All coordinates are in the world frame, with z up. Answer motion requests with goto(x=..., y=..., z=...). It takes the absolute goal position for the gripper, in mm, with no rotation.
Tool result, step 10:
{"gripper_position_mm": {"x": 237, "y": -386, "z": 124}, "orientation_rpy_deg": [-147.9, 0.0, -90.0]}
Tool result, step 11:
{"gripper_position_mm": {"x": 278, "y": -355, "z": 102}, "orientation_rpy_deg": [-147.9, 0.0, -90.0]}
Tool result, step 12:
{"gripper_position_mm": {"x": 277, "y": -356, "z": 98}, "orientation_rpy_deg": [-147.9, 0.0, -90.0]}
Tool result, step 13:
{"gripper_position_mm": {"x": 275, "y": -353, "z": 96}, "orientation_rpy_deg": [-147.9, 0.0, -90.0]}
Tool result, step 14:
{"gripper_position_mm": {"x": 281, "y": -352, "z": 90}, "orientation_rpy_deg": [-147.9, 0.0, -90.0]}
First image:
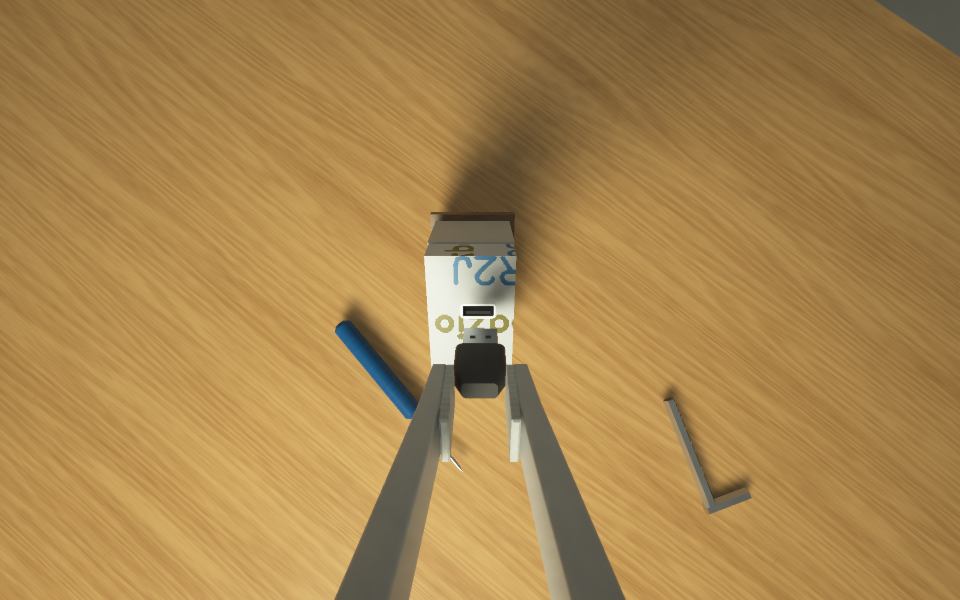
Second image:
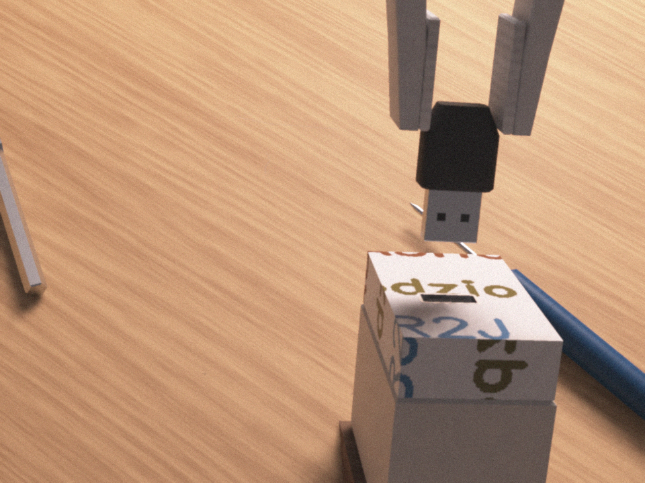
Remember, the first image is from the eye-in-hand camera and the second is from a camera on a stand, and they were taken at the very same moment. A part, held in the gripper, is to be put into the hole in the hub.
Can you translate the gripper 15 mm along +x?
goto(x=296, y=-352, z=90)

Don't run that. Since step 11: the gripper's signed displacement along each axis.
{"x": 3, "y": 3, "z": -12}

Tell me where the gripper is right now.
{"x": 281, "y": -352, "z": 90}
